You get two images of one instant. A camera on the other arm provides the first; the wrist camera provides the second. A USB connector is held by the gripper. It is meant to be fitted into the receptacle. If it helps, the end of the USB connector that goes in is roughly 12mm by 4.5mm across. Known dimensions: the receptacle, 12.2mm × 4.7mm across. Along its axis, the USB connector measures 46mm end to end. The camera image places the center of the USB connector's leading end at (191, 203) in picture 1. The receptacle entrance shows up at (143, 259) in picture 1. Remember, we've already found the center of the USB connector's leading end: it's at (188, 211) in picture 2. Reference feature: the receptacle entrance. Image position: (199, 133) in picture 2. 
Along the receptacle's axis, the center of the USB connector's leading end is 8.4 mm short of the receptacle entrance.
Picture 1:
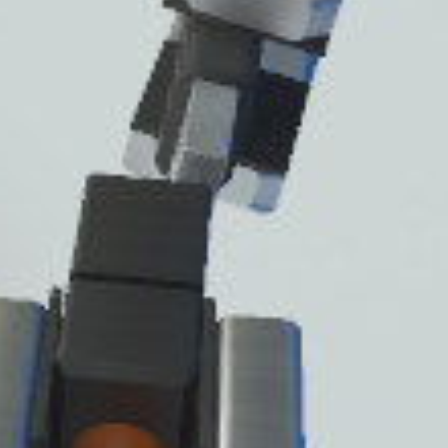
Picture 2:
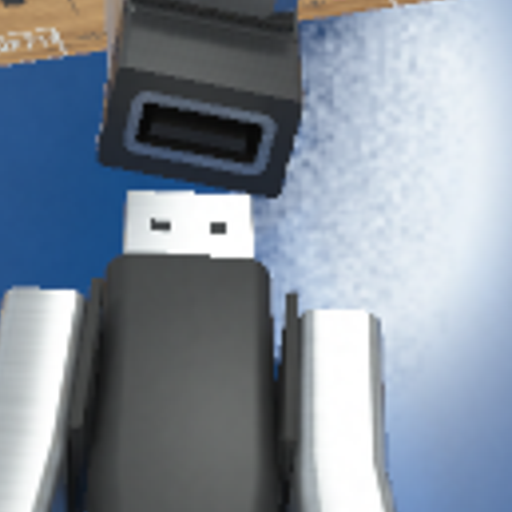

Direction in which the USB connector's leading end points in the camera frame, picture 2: [-0.05, -0.41, 0.91]
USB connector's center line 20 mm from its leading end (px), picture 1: (212, 85)
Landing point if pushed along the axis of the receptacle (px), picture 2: (190, 166)
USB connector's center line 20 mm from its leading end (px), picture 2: (186, 346)

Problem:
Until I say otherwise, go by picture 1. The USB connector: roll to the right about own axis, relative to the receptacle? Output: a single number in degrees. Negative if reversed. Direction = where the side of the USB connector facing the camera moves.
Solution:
8

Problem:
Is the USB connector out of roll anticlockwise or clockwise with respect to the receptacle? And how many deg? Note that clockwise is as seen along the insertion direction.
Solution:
8° anticlockwise
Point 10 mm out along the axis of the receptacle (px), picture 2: (197, 185)
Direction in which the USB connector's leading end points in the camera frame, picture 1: [-0.10, 0.46, -0.88]
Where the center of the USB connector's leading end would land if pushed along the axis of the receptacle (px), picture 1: (185, 263)

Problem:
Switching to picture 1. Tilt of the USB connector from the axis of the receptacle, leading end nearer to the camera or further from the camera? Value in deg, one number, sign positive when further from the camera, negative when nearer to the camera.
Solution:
-2

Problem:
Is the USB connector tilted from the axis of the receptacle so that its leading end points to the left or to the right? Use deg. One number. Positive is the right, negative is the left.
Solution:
-3

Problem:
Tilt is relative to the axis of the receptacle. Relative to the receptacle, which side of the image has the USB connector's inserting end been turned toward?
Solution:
Left
